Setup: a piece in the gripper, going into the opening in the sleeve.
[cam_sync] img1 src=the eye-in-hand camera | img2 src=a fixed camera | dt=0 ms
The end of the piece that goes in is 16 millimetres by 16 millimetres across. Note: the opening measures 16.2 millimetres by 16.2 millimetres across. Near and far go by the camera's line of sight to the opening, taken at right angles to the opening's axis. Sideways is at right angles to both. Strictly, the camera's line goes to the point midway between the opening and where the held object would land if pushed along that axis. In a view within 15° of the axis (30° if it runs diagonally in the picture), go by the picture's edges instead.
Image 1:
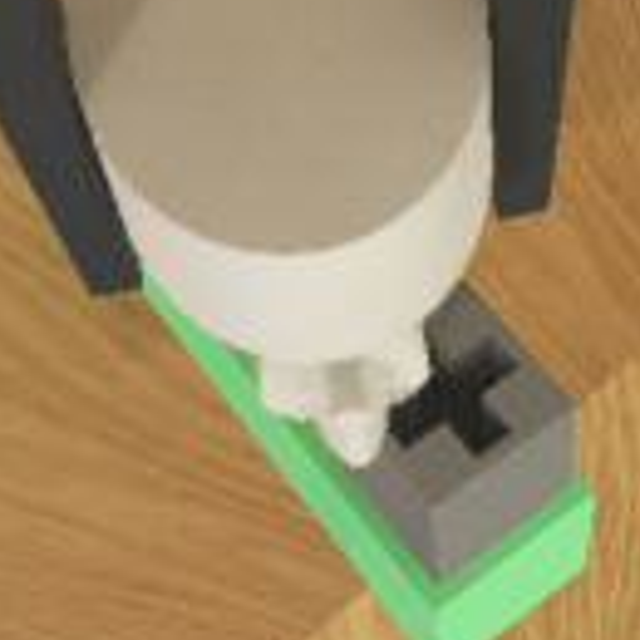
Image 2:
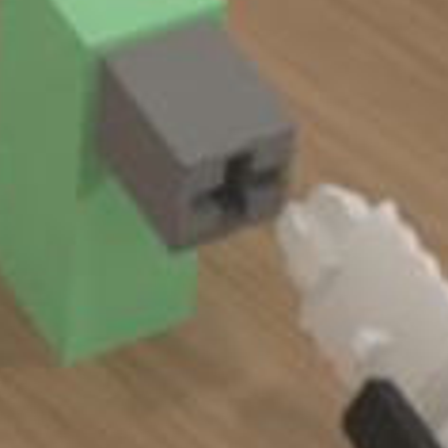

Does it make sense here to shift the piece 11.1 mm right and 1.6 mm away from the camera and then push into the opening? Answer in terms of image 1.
Not yet. Roll the piece 26 degrees counterclockwise, as seen from its tail end. Then make that move, and slide it straight in.

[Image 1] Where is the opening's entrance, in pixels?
[448, 391]

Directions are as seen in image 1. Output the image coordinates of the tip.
[348, 397]

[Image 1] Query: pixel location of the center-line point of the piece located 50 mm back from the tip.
[301, 151]

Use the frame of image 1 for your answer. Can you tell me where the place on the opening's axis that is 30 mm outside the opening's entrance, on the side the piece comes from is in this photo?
[442, 270]

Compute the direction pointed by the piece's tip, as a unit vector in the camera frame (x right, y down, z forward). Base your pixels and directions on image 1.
[0.08, 0.51, 0.86]

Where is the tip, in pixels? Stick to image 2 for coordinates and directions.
[307, 212]

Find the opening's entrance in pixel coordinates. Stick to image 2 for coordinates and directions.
[236, 191]

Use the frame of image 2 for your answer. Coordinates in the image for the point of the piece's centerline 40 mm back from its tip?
[442, 397]

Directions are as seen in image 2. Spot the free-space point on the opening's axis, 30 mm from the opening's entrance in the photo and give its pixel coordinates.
[336, 323]

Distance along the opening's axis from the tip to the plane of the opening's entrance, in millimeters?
5.2 mm

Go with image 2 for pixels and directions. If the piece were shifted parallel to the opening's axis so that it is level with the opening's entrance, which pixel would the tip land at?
[290, 190]

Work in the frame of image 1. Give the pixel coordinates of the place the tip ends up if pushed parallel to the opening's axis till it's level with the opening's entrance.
[351, 415]
